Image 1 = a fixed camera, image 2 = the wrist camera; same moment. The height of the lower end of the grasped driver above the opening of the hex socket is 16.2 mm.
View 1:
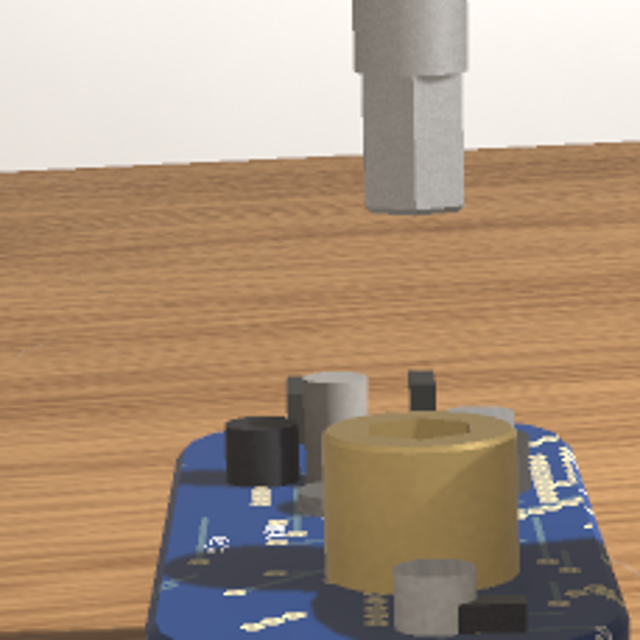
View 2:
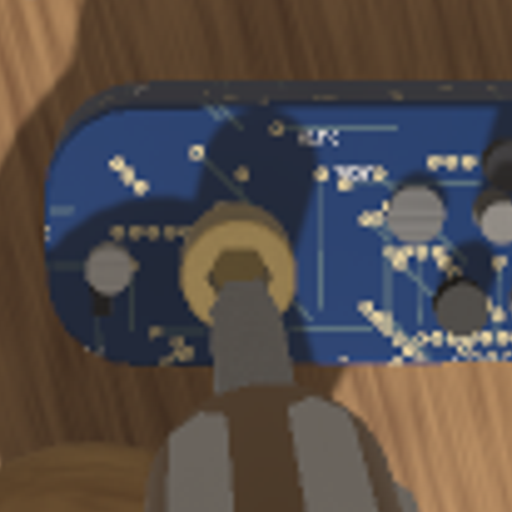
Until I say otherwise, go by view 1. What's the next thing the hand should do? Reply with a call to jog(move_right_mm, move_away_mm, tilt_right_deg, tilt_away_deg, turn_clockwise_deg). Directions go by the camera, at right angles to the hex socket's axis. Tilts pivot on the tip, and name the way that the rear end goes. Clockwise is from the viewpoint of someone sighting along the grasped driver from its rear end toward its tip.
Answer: jog(0.0, -0.1, 0, 0, 0)
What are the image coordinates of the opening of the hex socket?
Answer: [419, 428]
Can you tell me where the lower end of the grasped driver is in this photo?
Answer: [414, 209]
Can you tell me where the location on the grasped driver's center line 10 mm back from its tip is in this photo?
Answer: [411, 70]
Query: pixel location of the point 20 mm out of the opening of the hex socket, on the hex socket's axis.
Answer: [412, 157]
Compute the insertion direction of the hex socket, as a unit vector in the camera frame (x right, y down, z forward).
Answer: [0.01, 0.96, 0.28]
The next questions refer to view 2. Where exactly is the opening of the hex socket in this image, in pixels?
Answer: [239, 277]
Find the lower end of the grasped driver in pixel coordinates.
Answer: [244, 308]
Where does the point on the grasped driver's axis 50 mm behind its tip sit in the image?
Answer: [261, 434]
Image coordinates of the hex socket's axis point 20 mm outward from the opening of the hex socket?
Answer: [244, 316]
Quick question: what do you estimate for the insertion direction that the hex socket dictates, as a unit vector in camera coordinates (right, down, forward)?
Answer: [-0.06, -0.28, 0.96]
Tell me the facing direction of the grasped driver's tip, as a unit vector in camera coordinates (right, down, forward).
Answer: [-0.06, -0.28, 0.96]
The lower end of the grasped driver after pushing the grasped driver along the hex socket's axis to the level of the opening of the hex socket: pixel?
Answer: [240, 277]
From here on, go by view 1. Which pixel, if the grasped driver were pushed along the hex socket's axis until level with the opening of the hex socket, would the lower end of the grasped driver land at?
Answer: [419, 428]
